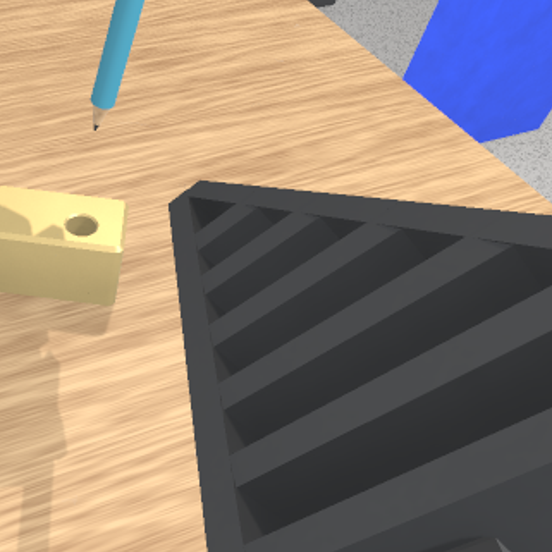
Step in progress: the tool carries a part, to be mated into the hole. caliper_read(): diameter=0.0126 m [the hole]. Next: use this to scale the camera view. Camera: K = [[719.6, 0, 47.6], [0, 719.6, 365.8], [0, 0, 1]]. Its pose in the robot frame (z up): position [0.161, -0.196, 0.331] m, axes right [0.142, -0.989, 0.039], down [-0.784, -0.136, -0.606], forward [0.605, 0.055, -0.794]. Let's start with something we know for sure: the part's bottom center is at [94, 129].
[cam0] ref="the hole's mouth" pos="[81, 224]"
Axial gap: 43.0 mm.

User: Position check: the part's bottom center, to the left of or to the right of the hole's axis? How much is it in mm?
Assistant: Right, 1.5 mm

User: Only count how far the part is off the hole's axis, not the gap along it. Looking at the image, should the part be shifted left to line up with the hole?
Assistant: Yes

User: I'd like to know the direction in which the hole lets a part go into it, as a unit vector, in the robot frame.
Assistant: [0.00, 0.00, -1.00]

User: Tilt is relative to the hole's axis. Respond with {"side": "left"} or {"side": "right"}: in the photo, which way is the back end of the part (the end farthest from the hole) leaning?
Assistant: {"side": "right"}

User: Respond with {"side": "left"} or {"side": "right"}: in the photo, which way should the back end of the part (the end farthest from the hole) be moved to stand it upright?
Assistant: {"side": "left"}

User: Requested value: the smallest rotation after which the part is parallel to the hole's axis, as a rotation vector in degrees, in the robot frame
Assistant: [-8, 1, 0]

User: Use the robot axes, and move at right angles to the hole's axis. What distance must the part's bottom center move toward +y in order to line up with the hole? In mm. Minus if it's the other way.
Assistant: 1.4

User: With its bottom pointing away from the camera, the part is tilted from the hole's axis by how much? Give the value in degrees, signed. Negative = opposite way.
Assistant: 1

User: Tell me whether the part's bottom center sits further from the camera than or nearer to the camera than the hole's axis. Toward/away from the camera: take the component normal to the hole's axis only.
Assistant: Further

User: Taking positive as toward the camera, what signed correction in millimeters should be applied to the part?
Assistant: +3.0 mm

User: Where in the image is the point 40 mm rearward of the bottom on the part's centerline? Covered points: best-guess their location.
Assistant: [123, 26]

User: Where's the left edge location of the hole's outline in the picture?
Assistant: [66, 223]

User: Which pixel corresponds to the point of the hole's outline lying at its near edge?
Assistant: [80, 234]

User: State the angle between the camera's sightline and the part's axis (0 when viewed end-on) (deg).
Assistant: 55 degrees

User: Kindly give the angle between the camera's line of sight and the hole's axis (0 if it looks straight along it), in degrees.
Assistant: 49 degrees

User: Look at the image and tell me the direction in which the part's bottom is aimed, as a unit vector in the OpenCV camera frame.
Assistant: [-0.17, 0.57, 0.80]

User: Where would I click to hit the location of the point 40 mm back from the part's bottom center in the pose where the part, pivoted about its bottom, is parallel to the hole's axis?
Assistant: [106, 22]

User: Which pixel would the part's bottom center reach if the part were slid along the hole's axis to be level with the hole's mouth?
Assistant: [85, 220]
